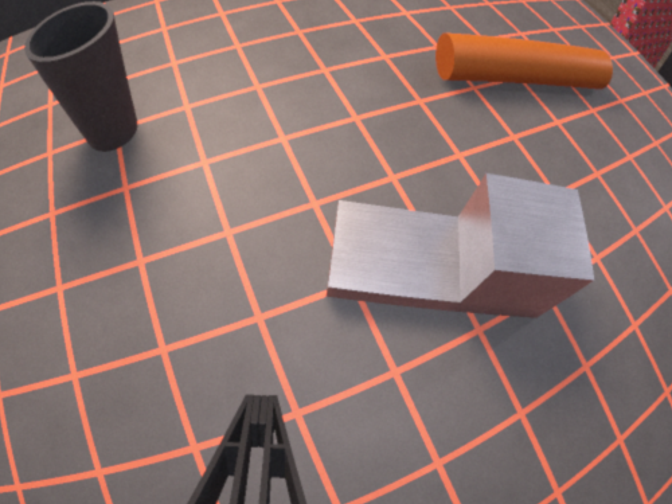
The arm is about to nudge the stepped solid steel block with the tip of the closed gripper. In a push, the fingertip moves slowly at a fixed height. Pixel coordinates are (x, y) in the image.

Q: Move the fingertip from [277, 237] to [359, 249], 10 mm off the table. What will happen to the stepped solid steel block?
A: It slides along with almost no turn.
